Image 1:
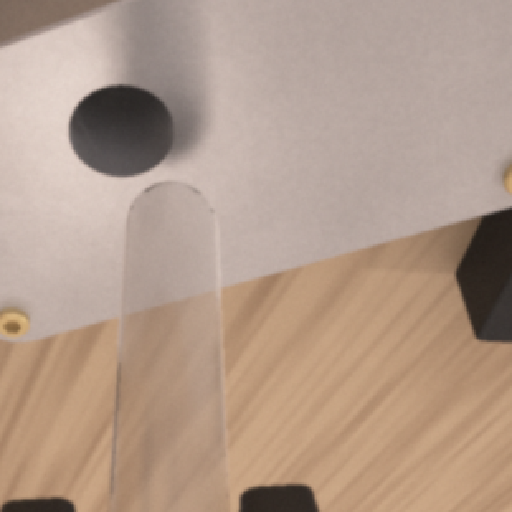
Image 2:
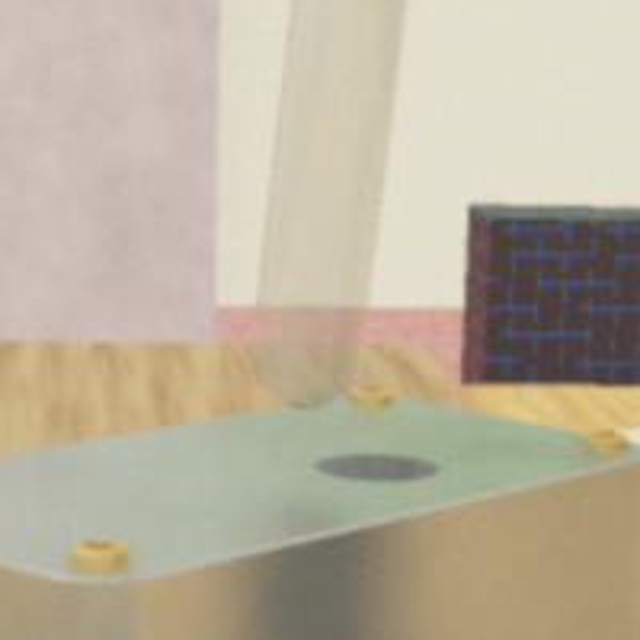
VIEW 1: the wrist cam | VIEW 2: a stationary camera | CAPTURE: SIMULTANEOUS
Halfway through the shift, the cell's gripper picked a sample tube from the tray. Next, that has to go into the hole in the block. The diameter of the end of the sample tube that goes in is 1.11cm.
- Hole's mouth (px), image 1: [121, 133]
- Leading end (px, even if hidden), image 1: [171, 203]
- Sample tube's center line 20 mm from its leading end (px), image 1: [170, 310]
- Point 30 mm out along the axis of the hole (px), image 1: [129, 313]
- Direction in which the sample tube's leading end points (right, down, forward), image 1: [-0.01, -0.77, 0.63]
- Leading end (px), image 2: [299, 406]
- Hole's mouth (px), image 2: [377, 467]
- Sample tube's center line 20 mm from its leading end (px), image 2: [323, 210]
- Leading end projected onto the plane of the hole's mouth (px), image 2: [298, 460]
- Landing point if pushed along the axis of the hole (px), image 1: [169, 174]

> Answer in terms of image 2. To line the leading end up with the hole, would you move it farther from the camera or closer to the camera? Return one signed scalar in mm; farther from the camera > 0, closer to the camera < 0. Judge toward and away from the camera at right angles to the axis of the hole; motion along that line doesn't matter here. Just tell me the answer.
-2.4

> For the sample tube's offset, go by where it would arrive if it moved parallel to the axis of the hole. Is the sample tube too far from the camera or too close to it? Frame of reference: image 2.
Too far from the camera, by 2.4 mm.

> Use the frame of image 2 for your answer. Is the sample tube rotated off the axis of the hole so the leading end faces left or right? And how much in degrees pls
5.6° left

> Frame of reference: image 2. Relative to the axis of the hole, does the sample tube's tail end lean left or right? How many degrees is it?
5.6° right

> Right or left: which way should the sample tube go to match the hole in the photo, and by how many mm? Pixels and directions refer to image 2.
Right, 8.0 mm

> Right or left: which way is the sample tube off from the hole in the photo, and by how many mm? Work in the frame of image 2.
Left, 8.0 mm

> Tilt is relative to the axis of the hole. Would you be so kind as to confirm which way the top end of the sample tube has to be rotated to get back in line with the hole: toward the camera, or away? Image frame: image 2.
Away
